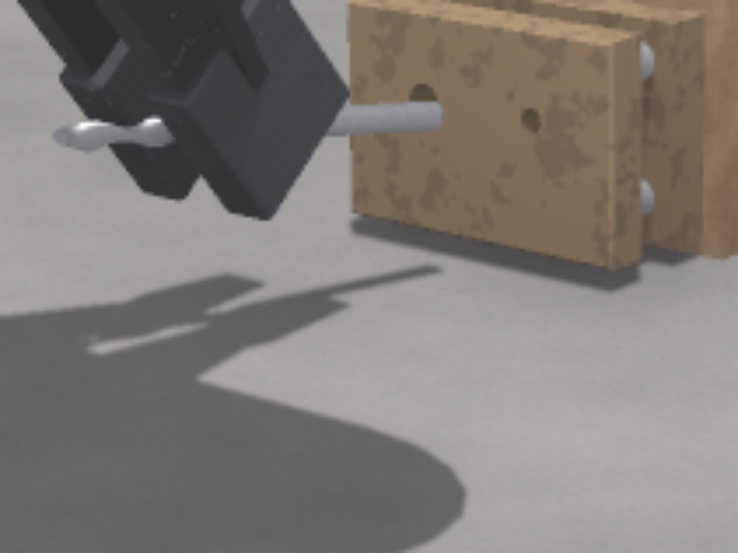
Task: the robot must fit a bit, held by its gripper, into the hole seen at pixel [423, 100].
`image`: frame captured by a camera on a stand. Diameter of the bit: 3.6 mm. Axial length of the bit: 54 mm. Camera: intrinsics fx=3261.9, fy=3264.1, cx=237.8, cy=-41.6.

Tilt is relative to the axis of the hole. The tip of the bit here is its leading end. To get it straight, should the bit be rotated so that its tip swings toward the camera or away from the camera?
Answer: Away from the camera
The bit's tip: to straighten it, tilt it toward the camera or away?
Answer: Away, by 12°.
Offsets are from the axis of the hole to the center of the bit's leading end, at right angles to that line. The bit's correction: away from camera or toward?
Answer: Away from the camera.
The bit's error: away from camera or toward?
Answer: Toward the camera.
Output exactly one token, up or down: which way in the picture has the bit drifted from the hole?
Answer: down
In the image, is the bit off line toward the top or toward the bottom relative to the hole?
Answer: Toward the bottom
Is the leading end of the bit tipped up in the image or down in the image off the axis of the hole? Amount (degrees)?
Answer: Down, 12°
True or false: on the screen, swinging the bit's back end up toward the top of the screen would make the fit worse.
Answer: True
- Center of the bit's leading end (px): (436, 115)
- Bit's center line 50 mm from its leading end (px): (90, 136)
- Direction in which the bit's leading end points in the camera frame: [0.83, -0.02, 0.55]
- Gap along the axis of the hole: 7.6 mm
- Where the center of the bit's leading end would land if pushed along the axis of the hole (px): (473, 103)
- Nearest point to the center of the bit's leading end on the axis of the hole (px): (386, 112)
